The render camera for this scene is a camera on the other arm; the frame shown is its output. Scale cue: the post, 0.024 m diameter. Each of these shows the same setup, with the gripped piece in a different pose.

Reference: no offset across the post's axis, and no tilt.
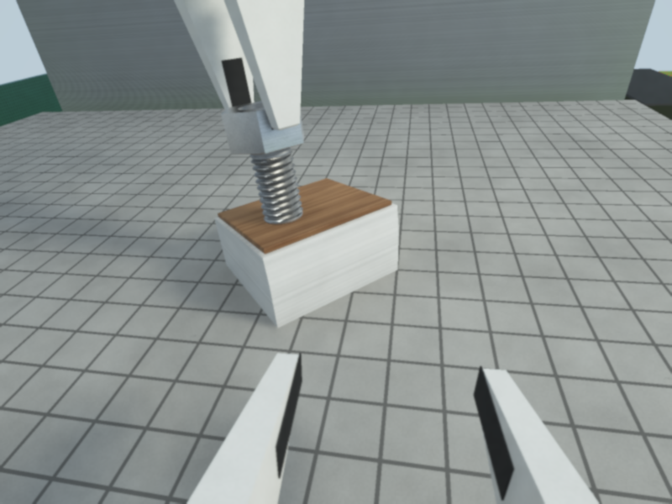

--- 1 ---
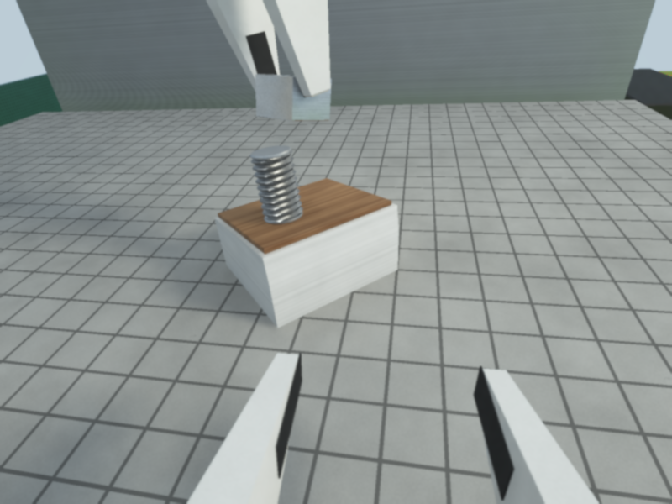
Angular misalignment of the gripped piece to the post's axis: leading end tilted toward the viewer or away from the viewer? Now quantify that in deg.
toward, 1.9°

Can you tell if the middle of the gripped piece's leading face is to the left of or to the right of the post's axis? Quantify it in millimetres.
right, 16.2 mm
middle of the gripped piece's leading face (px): [293, 116]

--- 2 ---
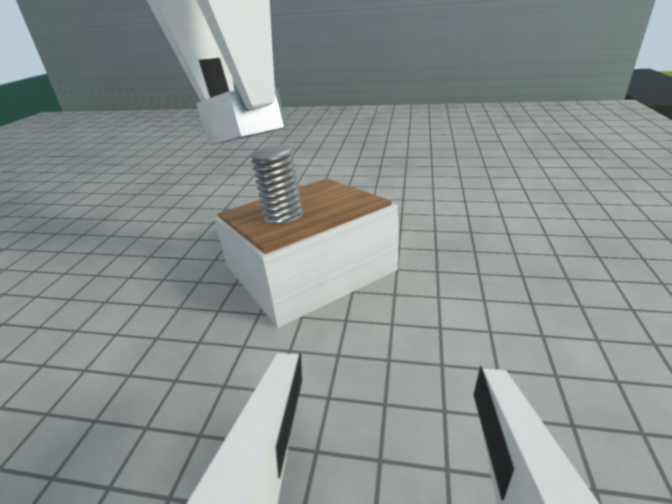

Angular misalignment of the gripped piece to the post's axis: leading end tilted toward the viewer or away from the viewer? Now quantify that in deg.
toward, 11.5°

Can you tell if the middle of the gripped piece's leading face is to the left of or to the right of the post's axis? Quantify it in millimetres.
left, 9.0 mm
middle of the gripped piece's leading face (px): [250, 136]

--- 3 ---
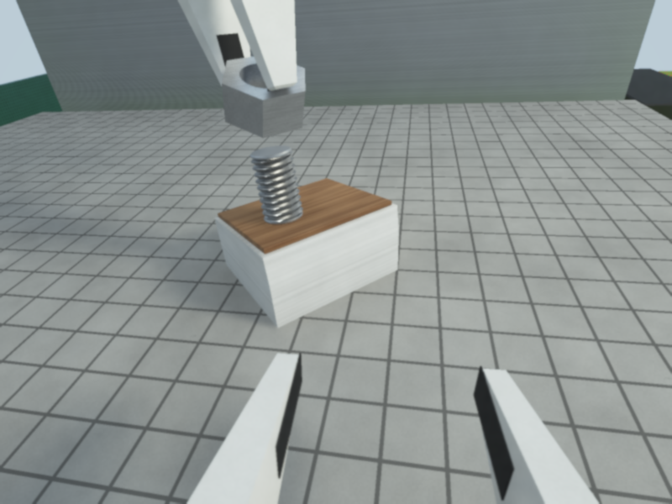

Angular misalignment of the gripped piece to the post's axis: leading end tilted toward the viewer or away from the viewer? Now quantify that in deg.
away, 25.2°

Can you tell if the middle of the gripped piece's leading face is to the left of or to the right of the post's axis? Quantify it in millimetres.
right, 1.3 mm
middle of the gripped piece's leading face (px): [265, 113]

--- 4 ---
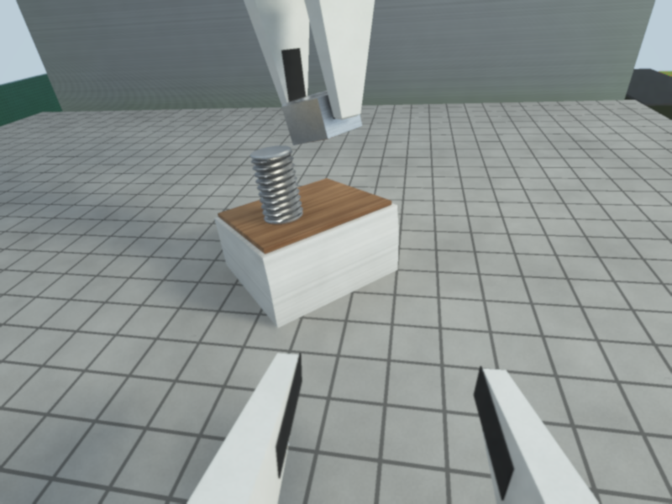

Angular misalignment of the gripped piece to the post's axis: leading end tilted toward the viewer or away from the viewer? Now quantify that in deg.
toward, 3.3°

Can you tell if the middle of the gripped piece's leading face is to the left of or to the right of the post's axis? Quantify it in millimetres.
right, 32.5 mm
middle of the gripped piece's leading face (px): [326, 133]

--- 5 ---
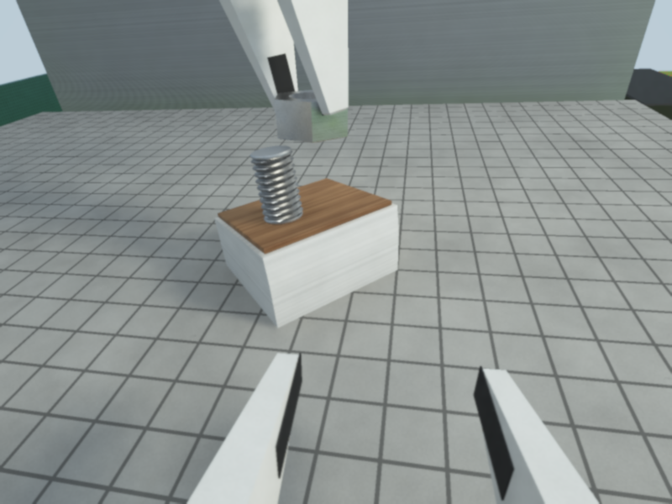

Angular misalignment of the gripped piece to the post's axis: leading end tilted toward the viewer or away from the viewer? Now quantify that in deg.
away, 2.7°

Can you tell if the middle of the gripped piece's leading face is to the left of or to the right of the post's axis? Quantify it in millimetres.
right, 25.1 mm
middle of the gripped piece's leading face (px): [312, 133]

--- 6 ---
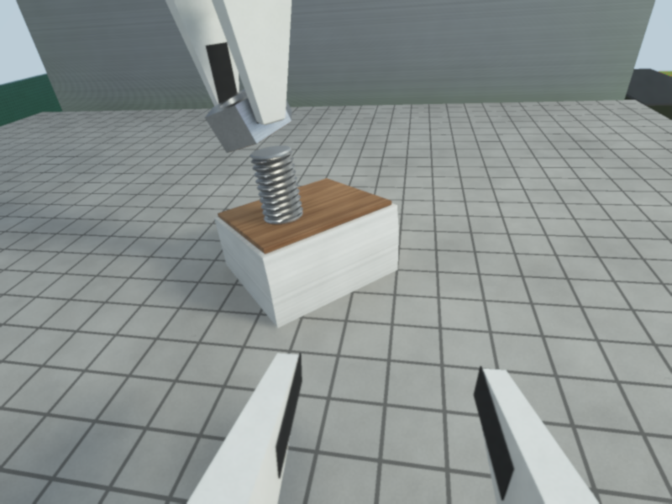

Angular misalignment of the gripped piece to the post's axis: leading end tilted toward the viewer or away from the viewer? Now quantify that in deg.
away, 2.6°

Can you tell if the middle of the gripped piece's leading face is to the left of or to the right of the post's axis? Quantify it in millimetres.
left, 3.3 mm
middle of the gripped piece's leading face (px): [260, 131]
